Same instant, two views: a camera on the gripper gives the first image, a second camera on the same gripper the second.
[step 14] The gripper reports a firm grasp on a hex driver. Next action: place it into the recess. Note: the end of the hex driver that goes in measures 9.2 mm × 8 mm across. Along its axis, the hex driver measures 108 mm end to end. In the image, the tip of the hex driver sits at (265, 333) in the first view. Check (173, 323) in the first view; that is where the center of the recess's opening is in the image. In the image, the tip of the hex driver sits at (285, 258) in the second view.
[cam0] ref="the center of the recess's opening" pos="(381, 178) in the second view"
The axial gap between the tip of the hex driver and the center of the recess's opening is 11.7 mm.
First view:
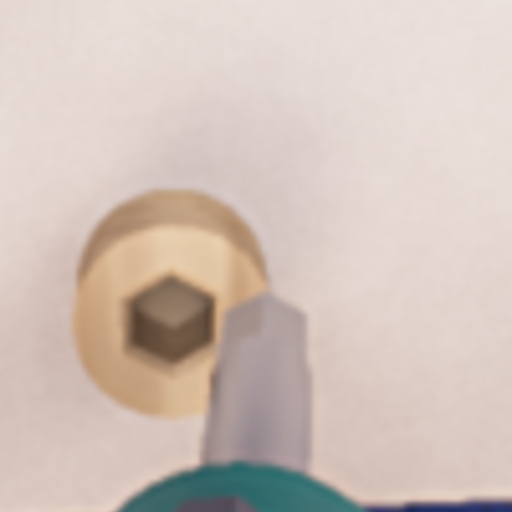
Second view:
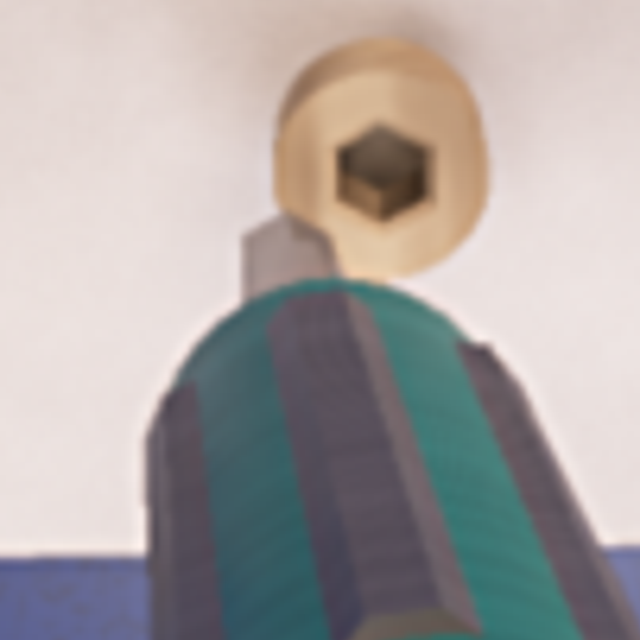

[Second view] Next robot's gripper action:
Tilt the hex driver's rear end 5° left and 3° farther from the camera, pivoting on its leading end. Shift the hex driver 8.8 mm right and 3.4 mm closer to the camera. Then guide it straight in.
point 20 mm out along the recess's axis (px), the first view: (174, 408)
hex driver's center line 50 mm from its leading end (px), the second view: (337, 466)
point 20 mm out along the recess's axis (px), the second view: (386, 252)
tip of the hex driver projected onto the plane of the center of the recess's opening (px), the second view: (286, 214)
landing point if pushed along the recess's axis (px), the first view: (259, 287)
